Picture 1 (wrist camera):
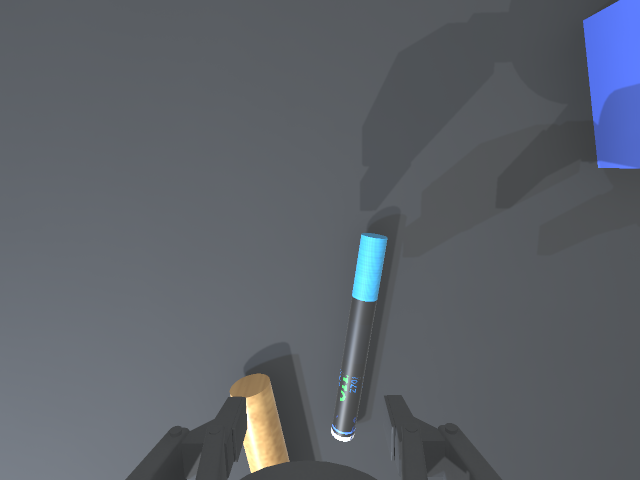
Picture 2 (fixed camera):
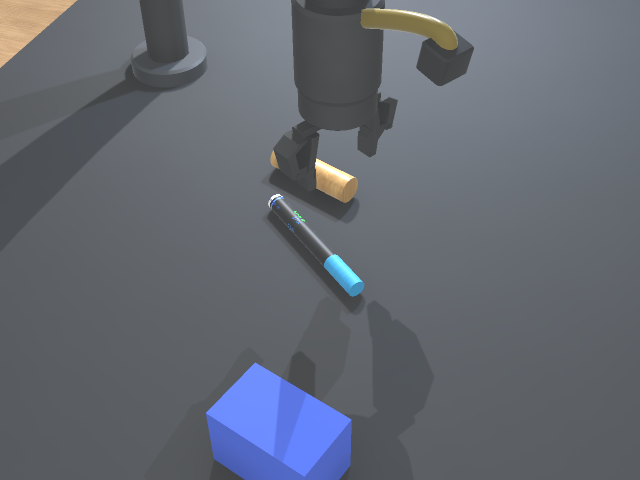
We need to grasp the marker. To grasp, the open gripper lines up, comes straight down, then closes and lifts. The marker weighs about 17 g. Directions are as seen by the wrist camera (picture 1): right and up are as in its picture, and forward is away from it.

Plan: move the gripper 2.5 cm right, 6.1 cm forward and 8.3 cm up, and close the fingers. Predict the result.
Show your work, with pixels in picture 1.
Open fingertips: (305, 233) and (406, 231)
Their height above the table: 0.8 cm
Way in: clear.
The fingers overlap it by 0.9 cm from their tips.
Width at the pads: 1.5 cm
Once gripped, the pads press on it head-on.
Weight: about 17 g
Center of mass: (357, 339), 6.8 cm horizontally from the middle of where it's gripped
The pads can hold that.
Answer: It's held firmly, and lifts cleanly.

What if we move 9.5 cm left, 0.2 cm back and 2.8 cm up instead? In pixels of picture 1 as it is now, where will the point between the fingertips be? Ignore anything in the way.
(104, 351)

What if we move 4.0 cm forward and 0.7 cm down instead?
(315, 391)
